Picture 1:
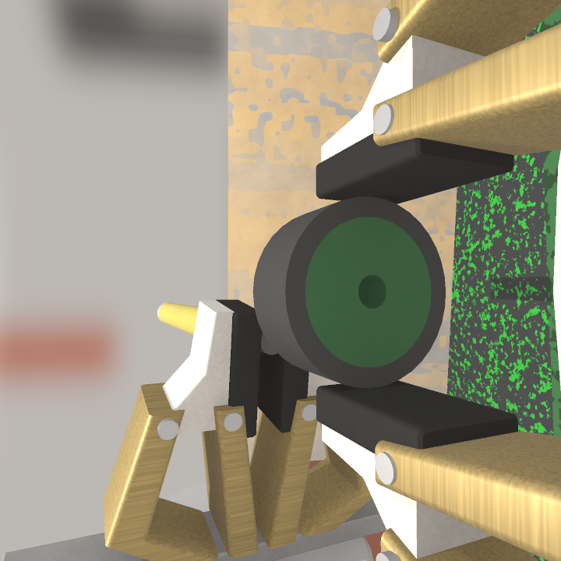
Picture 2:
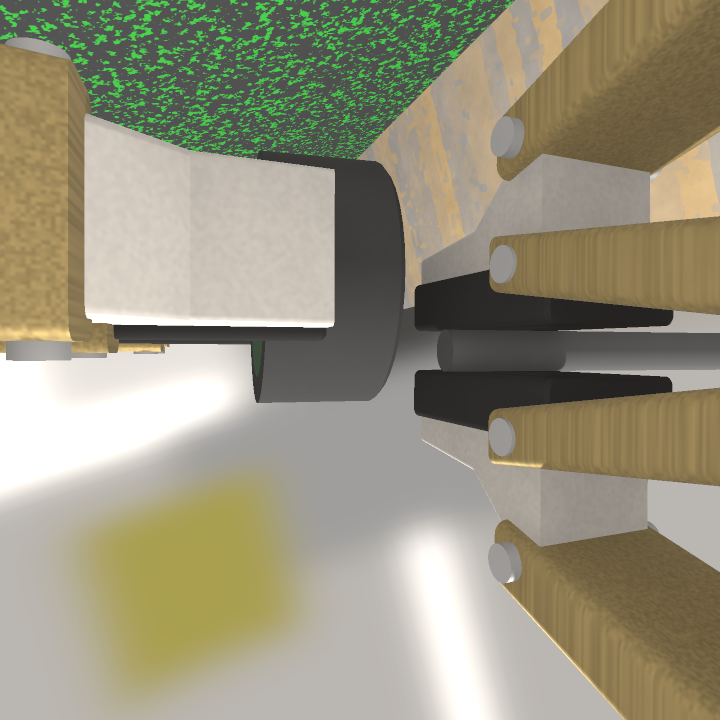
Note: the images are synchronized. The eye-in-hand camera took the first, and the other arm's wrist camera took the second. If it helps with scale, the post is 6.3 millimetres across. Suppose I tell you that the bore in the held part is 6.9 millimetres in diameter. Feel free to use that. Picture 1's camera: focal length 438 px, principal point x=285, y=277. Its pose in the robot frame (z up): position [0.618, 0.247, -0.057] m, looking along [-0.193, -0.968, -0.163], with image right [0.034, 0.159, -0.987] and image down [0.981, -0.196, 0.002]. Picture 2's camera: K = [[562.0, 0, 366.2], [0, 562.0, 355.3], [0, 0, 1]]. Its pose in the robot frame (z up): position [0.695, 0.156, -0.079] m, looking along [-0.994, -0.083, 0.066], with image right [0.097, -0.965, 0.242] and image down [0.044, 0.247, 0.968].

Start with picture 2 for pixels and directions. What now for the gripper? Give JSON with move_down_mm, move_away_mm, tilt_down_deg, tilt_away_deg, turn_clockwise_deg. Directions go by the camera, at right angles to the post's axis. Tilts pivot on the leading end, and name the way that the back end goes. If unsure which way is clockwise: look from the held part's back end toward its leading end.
{"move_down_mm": 10.2, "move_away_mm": -13.3, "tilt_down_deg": 0, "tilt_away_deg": 0, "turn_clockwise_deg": 0}
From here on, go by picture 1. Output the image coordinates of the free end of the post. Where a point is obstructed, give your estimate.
x=272, y=342
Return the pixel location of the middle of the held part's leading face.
x=327, y=291
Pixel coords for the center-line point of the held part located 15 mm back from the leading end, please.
x=362, y=291
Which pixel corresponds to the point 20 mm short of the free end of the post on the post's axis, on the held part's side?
x=308, y=352
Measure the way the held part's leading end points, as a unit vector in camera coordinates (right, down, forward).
[-0.41, 0.03, 0.91]
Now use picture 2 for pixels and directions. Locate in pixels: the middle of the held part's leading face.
x=369, y=284
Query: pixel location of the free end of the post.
x=444, y=350
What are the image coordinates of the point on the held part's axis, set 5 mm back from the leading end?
x=340, y=283
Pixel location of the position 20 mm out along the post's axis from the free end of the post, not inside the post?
x=312, y=350
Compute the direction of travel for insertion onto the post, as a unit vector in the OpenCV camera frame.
[0.97, 0.00, 0.26]
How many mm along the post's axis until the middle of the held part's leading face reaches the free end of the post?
8.4 mm
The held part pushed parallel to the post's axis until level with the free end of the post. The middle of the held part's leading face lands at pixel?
x=416, y=285
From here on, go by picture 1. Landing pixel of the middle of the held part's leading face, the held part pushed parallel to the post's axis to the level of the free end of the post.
x=311, y=291
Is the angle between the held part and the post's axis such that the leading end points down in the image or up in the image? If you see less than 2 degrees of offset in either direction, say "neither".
neither
